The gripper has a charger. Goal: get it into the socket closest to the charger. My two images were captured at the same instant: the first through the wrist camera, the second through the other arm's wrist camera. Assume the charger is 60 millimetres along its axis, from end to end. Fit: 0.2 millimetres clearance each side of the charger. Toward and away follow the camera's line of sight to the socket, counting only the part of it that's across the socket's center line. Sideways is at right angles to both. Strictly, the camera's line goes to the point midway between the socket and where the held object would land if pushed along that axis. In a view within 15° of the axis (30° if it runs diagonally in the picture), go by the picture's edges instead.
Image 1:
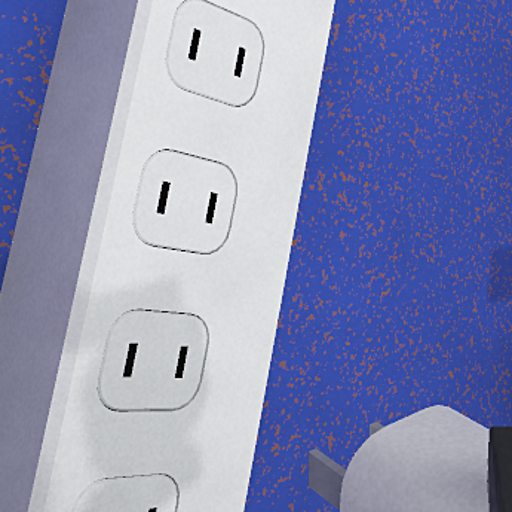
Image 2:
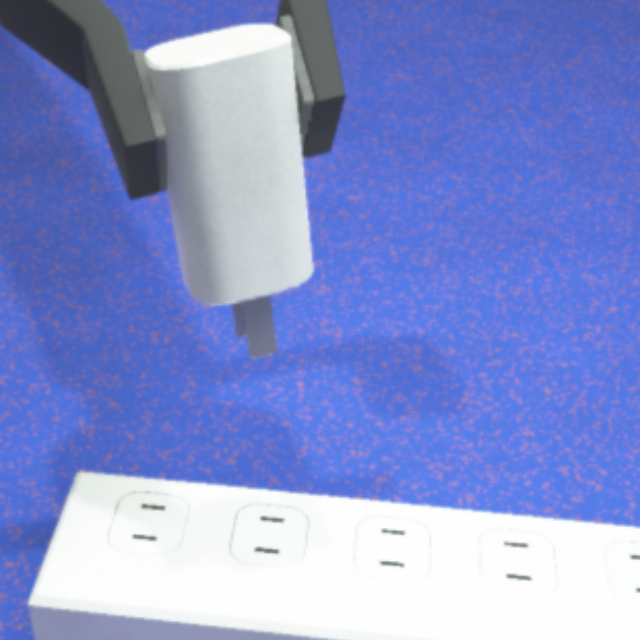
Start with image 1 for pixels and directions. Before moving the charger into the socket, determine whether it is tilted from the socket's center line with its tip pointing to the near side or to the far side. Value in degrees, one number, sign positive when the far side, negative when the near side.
4

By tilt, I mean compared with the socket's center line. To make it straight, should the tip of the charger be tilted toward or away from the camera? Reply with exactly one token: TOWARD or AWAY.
TOWARD

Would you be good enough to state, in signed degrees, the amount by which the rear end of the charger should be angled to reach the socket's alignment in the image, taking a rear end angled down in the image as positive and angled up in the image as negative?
-12°

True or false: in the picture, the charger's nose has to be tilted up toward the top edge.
False

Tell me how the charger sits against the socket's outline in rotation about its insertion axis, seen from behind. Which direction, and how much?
Counterclockwise, 21 degrees

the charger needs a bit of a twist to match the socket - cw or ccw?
cw

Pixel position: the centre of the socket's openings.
(156, 361)

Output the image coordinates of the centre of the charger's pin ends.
(342, 452)

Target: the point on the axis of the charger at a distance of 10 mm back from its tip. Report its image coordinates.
(380, 478)

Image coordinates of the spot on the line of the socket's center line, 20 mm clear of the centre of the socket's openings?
(218, 378)

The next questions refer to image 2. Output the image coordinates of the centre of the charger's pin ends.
(256, 345)

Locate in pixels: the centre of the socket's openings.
(269, 534)

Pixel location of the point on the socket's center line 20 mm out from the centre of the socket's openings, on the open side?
(273, 475)

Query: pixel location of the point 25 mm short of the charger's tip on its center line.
(241, 232)

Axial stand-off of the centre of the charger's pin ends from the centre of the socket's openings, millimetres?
55.6 mm

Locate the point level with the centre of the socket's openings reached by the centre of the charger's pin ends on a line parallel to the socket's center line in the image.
(248, 529)

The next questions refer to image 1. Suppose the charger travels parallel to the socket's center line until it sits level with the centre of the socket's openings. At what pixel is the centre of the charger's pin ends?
(145, 389)

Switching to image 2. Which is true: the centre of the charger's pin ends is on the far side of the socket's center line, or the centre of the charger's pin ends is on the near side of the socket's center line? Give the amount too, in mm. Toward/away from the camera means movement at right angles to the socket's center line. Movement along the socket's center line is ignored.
1.8 mm to the far side

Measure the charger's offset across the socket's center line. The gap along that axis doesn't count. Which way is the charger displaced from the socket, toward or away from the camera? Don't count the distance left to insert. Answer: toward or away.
away
